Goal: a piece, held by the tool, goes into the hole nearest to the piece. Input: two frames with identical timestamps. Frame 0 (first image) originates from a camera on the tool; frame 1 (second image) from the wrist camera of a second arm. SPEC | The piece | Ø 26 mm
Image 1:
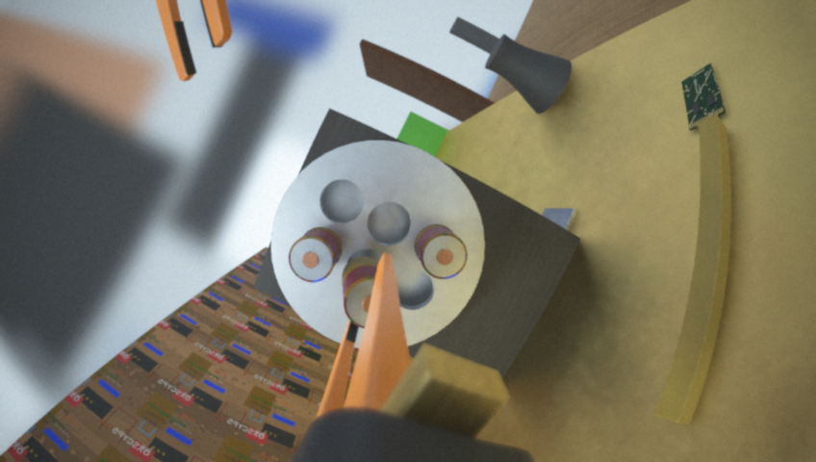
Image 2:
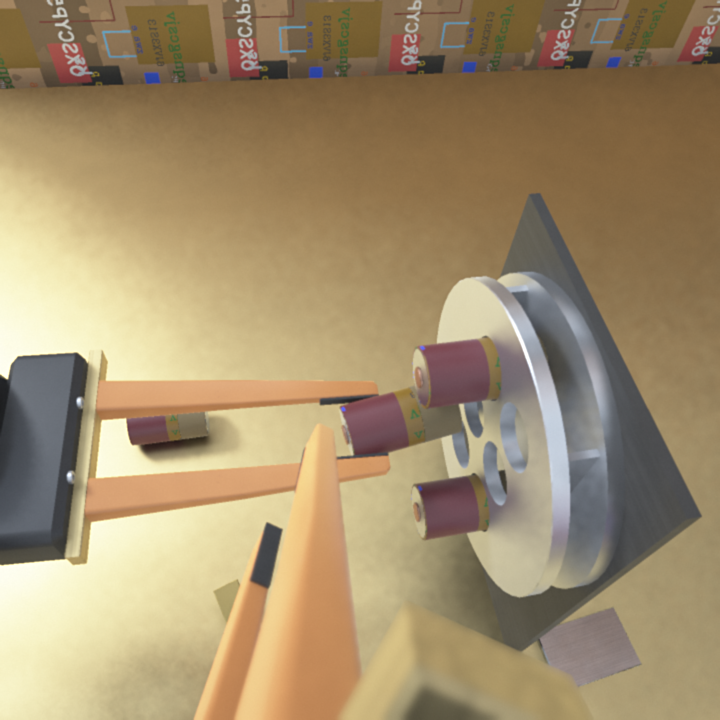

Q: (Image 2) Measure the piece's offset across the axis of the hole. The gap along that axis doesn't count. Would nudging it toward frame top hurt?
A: Yes

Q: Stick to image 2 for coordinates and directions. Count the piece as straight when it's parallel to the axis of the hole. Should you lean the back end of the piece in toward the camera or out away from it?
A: toward

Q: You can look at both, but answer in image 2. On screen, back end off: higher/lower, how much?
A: Lower, 8°
